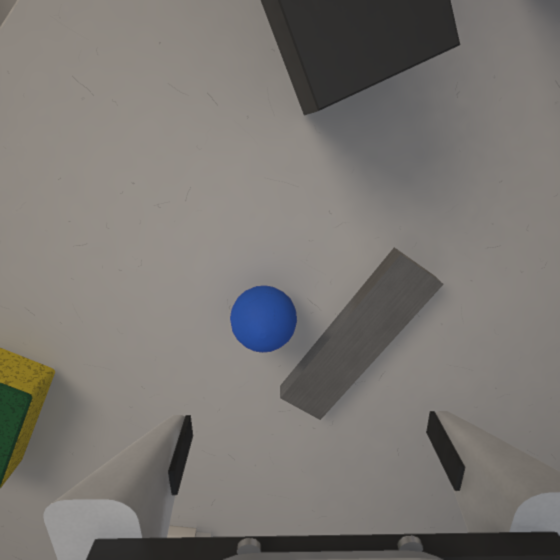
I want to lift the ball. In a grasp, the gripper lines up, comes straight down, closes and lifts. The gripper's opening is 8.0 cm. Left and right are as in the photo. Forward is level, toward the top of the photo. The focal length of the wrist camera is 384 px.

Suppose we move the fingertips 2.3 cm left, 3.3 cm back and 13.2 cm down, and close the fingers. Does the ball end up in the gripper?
Yes.
